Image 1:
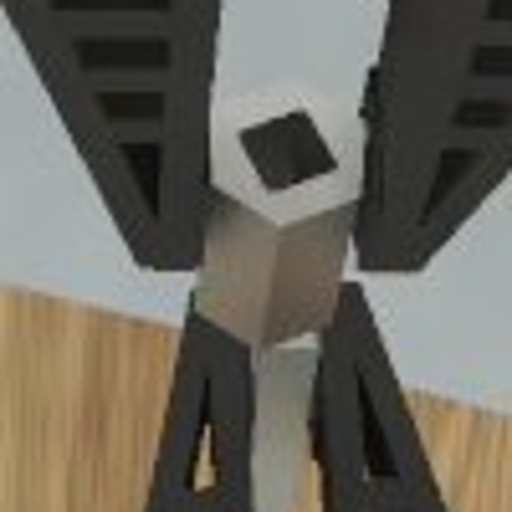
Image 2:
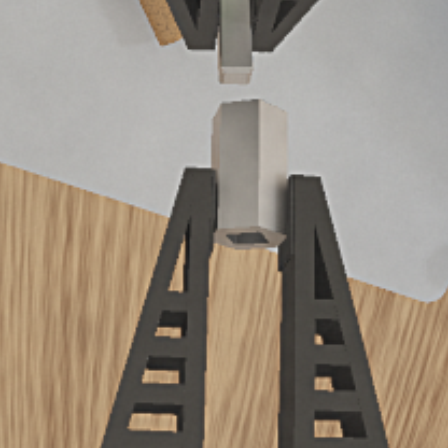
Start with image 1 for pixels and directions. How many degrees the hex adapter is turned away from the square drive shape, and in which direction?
21° counterclockwise

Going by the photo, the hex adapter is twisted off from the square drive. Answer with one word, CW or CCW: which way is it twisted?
CCW

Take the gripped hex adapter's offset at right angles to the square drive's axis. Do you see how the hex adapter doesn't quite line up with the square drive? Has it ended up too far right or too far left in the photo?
It's ended up too far left.

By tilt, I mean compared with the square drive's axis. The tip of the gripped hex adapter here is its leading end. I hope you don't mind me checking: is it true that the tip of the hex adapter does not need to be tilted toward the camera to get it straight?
Yes

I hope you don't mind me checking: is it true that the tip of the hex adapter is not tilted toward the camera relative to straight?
No

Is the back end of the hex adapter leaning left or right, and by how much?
Right, 2°

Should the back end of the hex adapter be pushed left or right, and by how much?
Left, 2°
